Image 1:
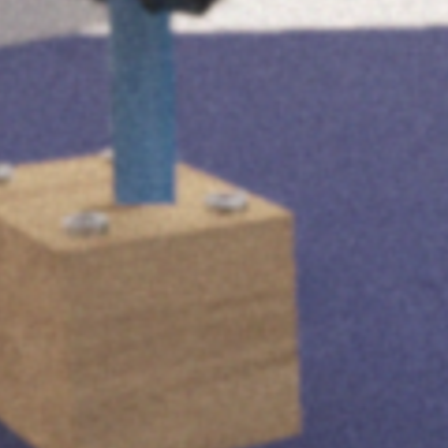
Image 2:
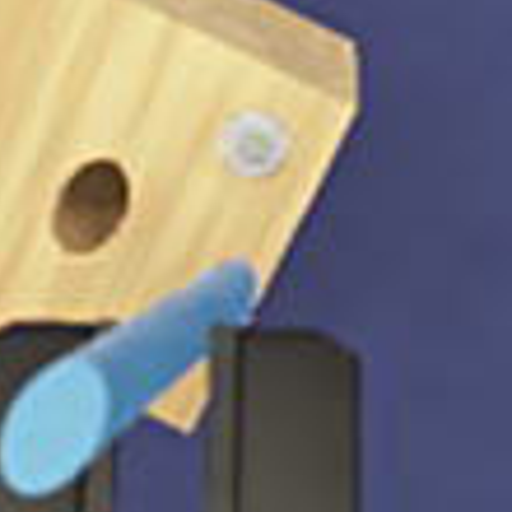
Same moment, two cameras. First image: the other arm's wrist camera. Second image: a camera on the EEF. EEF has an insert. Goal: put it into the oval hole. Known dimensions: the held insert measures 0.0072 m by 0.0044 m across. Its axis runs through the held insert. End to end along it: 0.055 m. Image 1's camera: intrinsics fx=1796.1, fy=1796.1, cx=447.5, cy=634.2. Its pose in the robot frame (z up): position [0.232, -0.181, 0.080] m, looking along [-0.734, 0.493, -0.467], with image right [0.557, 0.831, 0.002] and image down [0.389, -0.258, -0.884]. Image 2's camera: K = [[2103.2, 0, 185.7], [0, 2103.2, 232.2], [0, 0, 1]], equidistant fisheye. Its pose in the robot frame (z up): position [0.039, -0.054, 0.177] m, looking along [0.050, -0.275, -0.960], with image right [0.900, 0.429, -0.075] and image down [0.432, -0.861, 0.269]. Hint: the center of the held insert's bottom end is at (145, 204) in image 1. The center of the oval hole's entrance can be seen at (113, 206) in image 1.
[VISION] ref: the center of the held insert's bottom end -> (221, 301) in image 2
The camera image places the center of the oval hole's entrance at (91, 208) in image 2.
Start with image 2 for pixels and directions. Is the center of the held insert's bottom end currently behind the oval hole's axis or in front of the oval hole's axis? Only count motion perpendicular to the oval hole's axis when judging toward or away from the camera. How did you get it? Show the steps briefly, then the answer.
Image 2: tip at (221, 301), oval hole at (91, 208)
Image 1: tip at (145, 204), oval hole at (113, 206)
Let g be the gap along the axis, d the offset away from image 2's camera, and s the offset to the right in image 2
s ≈ 11.3 mm
In image 2 it looks 2.2 mm out along the axis: 0.28 g + 0.95 d - 0.12 s = 2.2
In image 1 it looks 0.0 mm out along the axis: 0.97 g - 0.13 d - 0.21 s = 0.0
Solving: g = 2.8 mm, d = 2.9 mm
Final answer: behind
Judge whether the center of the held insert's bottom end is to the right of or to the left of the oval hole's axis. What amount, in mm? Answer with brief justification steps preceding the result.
Tip at (221, 301), oval hole at (91, 208)
Gap along the axis ≈ 2.8 mm
Pushed straight in, it lands at (224, 290)
Its miss has a component of 151.7 px to the right
Scale that way ≈ 13.39 px/mm
Offset = 151.7 / 13.39 = 11.3 mm
Final answer: 11.3 mm right
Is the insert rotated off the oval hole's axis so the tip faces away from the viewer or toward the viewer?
away
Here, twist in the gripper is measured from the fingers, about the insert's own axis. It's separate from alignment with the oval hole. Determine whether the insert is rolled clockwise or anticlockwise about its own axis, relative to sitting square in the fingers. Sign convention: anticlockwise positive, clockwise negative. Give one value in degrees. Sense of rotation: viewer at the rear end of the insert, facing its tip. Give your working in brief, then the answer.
Across its tip, its midline runs from (197, 285) to (246, 317)
Square in the fingers, that would run from (193, 299) to (250, 302)
So it's rolled about 29° clockwise
Final answer: -29
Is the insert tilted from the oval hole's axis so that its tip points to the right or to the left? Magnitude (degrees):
8° right
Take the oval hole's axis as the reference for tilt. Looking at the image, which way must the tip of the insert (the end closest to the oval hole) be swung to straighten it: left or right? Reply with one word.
left
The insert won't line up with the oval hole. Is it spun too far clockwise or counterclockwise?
It's spun 5° too far clockwise.
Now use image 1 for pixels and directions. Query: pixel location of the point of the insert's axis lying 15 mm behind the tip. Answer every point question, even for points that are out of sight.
(141, 60)
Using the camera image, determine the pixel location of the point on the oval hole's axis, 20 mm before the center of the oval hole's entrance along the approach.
(98, 24)
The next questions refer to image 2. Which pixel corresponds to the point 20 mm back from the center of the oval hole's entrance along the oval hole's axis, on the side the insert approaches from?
(54, 287)
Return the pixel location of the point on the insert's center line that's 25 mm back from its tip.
(162, 346)
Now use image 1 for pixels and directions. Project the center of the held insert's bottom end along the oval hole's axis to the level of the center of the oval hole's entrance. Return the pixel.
(147, 230)
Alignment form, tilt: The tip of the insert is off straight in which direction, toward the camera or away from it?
The tip is off straight by 12° toward the camera.
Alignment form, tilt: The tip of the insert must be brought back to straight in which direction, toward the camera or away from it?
The tip must be brought back 12° away from the camera.
